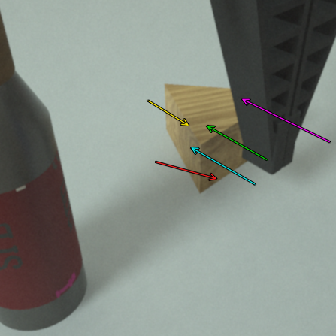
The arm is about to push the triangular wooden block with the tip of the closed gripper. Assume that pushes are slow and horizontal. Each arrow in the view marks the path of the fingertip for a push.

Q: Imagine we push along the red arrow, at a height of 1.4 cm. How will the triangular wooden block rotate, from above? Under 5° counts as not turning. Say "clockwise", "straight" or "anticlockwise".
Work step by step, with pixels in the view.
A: The push goes from (155, 161) to (215, 178).
In the view, it goes mostly right.
The center of mass is at (216, 129).
The push's line passes below the center of mass.
Pushing right, below the center of mass, turns it counterclockwise.
Answer: anticlockwise
